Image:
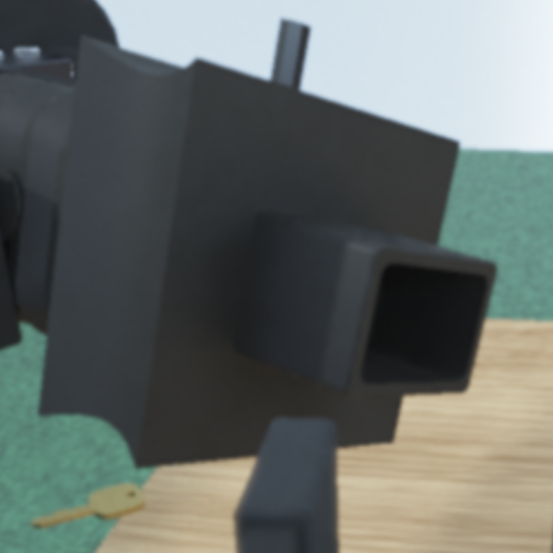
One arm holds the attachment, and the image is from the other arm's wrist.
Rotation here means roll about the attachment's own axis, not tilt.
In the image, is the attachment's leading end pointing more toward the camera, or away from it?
toward
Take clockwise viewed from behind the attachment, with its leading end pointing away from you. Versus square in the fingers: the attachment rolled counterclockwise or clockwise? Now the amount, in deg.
18.2 degrees counterclockwise
